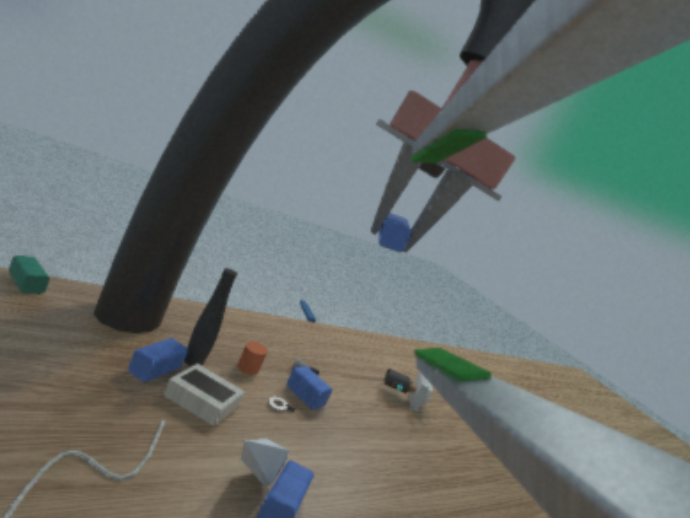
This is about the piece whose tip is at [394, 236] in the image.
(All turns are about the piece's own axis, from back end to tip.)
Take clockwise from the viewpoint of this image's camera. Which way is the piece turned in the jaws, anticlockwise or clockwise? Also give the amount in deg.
anticlockwise, 12°
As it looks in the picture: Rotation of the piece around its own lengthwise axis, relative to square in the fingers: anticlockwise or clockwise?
anticlockwise
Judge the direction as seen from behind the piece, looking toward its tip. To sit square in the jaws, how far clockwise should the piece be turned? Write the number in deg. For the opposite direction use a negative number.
-12
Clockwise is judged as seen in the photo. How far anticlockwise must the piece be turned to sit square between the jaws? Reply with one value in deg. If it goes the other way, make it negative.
-12
